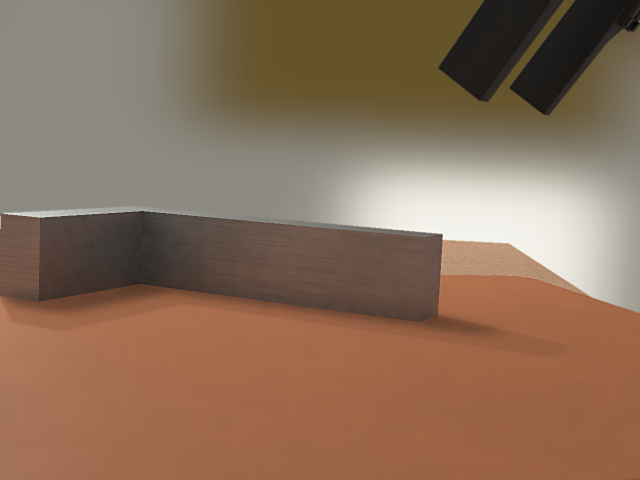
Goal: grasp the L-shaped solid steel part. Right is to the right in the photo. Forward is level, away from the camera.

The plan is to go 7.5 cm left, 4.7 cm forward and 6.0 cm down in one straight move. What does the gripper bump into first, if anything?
Nothing
